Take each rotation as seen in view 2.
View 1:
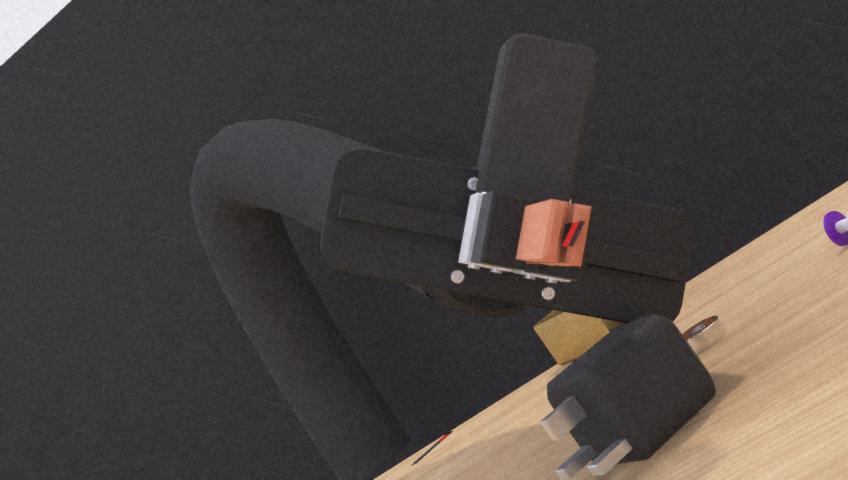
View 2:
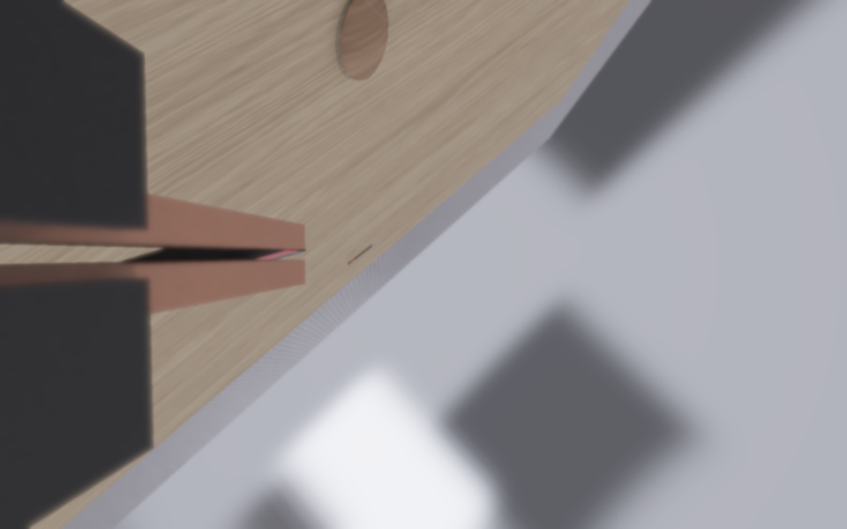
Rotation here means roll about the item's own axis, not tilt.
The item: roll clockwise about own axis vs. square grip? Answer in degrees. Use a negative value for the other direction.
-15
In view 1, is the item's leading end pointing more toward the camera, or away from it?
Toward
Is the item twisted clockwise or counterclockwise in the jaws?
Counterclockwise
